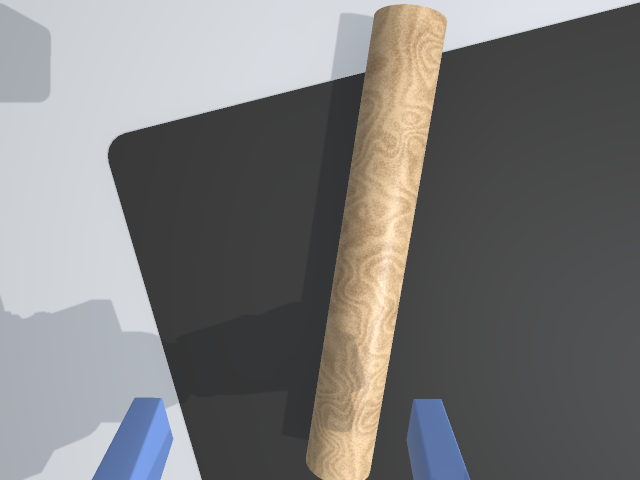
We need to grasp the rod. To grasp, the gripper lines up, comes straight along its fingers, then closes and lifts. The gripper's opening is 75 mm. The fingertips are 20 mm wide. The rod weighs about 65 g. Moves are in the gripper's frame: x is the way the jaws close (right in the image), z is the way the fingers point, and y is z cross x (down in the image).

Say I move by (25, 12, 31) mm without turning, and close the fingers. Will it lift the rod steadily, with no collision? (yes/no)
no
